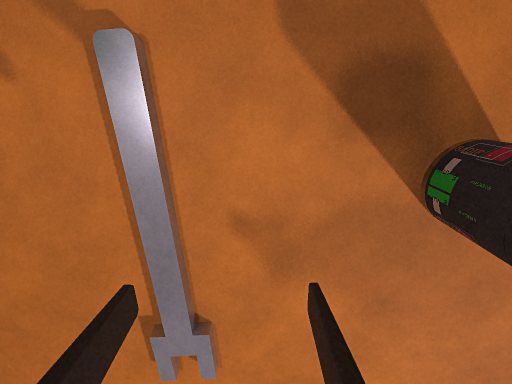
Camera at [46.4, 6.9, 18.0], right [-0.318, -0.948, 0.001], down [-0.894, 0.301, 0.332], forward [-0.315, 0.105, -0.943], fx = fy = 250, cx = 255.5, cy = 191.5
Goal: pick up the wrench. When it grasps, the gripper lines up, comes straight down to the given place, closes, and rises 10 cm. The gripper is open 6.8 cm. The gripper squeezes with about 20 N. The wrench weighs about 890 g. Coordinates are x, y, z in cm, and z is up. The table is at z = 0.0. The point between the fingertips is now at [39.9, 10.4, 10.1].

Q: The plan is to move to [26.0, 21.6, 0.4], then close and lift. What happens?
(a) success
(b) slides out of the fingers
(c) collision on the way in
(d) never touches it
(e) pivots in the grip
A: c

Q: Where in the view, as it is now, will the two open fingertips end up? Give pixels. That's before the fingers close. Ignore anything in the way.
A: [144, 362] and [213, 361]
